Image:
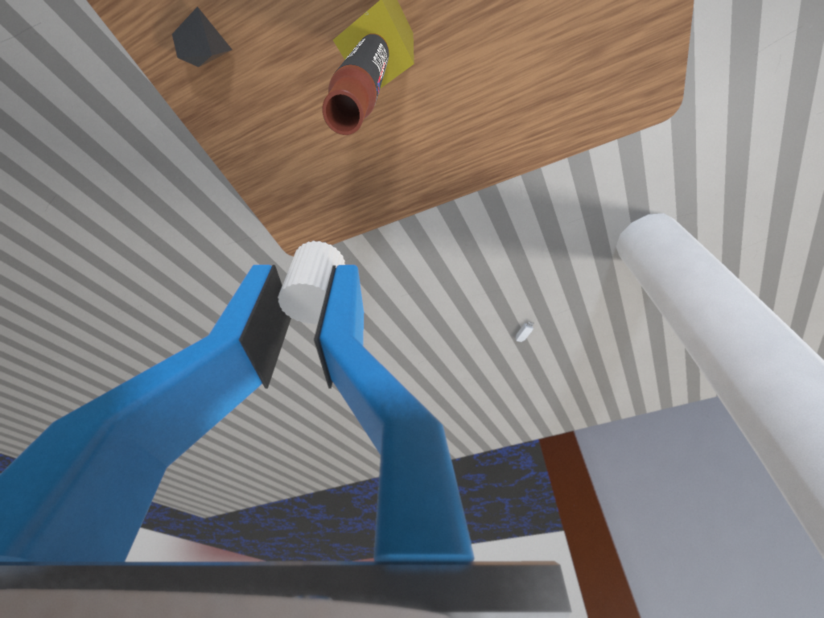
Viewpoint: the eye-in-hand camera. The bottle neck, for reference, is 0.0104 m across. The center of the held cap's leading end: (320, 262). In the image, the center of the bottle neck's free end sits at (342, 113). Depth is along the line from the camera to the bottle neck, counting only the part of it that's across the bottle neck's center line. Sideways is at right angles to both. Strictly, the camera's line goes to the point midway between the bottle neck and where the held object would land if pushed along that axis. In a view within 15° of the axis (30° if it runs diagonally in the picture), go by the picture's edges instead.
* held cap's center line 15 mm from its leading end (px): (310, 294)
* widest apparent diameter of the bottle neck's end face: 47 px
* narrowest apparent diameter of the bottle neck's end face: 40 px
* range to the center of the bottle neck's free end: 10.3 cm
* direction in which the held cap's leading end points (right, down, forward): [0.00, -0.71, 0.71]
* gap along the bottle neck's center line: 7 mm
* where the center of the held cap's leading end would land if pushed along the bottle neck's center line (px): (324, 249)
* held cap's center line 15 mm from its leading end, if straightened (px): (310, 292)
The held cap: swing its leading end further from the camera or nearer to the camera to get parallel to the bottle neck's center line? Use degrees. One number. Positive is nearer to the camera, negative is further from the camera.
-1
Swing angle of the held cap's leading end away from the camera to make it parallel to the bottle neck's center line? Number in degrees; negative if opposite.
+1
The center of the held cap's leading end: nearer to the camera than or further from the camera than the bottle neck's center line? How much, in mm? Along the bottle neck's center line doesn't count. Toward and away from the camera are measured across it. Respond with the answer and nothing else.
further, 41 mm
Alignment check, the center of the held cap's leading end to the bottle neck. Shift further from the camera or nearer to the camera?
nearer
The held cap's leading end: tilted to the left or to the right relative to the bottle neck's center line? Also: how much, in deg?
left, 1 degree
